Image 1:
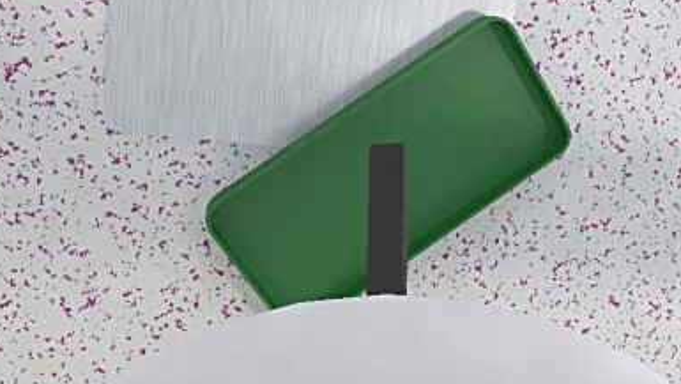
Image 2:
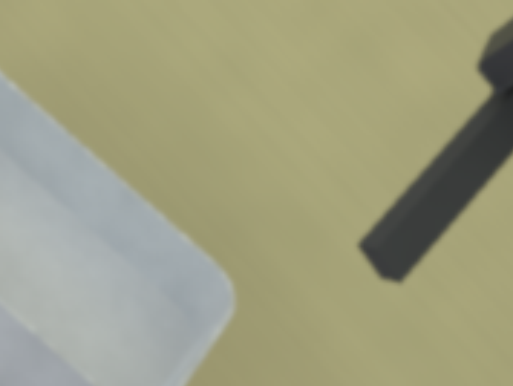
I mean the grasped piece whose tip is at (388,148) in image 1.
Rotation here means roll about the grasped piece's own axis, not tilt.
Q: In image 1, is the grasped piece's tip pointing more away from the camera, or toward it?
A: away
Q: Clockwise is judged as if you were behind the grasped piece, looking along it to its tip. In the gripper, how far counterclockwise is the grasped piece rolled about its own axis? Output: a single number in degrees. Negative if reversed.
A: 12
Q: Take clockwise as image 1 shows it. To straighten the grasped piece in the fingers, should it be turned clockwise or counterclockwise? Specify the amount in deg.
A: 12 degrees clockwise
